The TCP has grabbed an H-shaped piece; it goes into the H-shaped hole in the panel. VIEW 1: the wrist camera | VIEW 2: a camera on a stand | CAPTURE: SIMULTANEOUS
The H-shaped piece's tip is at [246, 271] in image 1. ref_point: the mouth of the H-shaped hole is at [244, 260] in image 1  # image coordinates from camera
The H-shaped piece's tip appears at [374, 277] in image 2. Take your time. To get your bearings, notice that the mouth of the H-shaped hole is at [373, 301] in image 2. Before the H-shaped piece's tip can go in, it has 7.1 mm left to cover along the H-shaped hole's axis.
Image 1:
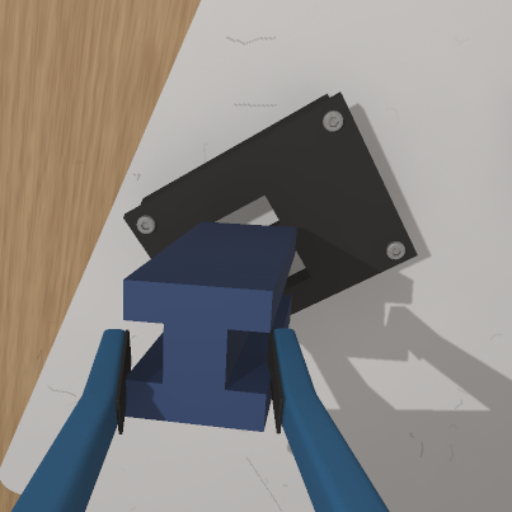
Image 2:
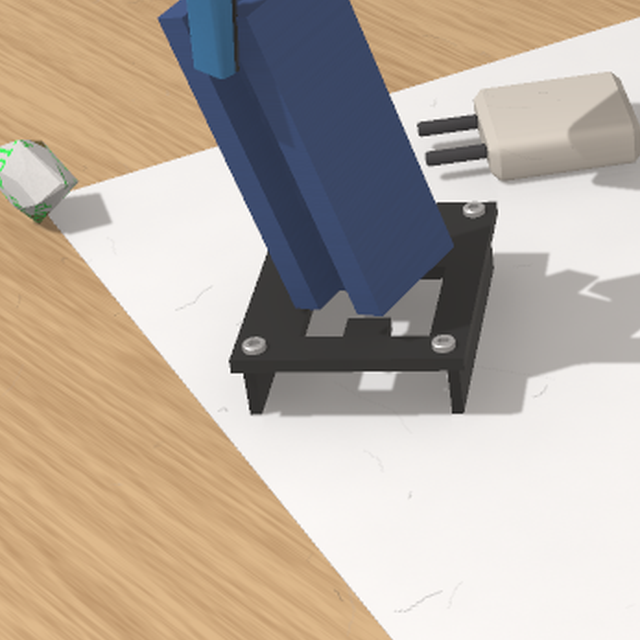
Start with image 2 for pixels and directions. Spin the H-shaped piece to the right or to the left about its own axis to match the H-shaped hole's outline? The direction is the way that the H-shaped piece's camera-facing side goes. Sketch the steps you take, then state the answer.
Across its tip, its midline runs from [338, 312] to [410, 243]
Matched to the H-shaped hole, that would run from [365, 309] to [383, 246]
So it's rolled about 31° to the left
=> Right
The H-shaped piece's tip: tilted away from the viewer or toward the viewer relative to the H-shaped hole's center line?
Toward
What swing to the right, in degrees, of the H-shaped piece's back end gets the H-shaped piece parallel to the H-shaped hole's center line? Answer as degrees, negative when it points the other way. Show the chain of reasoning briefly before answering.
Tip at [374, 277]
50 mm back along its center line: [297, 107]
If it were straight, that would be at [350, 98]
The difference has a component of 53.8 px to the left
At about 4.17 px/mm, that's 53.8 / 4.17 = 12.9 mm
Its back end leans asin(12.9 / 50) = 15° that way, so its tip points to the right
=> 15
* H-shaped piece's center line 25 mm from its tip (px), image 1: [235, 289]
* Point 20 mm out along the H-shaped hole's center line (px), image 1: [244, 287]
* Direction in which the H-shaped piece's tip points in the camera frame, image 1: [0.19, -0.29, 0.94]
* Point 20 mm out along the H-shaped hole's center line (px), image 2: [364, 233]
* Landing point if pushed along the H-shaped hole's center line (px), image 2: [377, 300]
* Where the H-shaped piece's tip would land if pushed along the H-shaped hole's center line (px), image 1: [246, 262]
